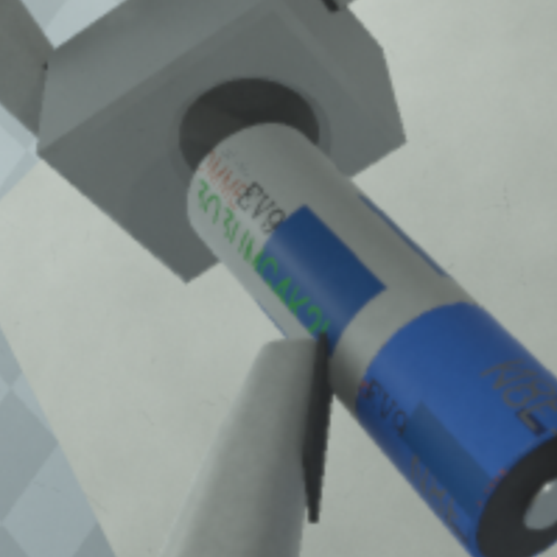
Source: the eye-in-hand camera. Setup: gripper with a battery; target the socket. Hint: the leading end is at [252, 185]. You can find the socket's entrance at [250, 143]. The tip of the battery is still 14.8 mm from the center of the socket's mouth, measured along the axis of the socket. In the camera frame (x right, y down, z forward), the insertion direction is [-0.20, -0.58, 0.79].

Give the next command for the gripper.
Tilt the battery's back end 25° left, pivoting on its leading end. Shift the battery 2.9 mm farther from the camera. Then slide it straight in.
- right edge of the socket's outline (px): [320, 137]
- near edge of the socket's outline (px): [245, 85]
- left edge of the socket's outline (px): [179, 149]
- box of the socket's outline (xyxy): [178, 84, 320, 198]
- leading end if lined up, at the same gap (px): [255, 200]
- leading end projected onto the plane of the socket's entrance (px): [247, 128]
